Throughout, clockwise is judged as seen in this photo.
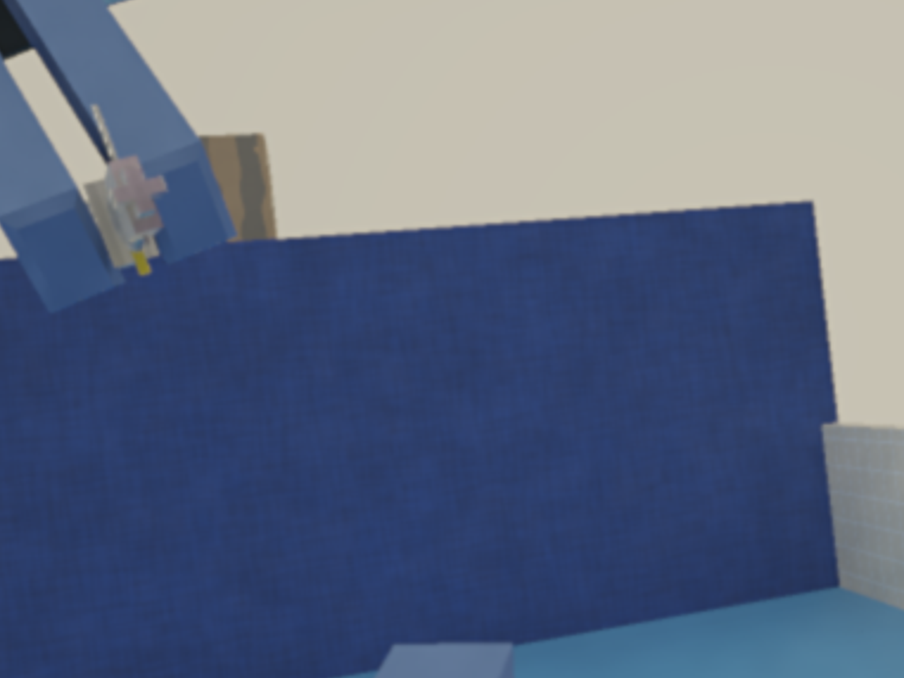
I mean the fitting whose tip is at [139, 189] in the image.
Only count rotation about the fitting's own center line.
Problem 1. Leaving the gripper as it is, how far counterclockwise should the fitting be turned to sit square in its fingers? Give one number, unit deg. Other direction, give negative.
7

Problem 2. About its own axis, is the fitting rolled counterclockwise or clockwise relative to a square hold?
Clockwise
